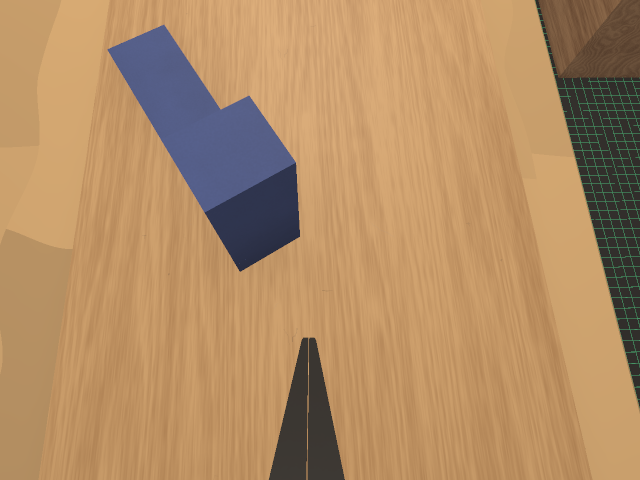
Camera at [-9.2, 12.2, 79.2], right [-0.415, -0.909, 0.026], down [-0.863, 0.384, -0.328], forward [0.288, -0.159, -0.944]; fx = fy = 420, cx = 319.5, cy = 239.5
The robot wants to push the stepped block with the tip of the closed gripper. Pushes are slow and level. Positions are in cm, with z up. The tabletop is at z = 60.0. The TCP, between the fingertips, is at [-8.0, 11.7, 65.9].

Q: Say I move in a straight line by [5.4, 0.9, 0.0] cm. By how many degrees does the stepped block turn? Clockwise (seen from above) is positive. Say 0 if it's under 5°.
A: 0
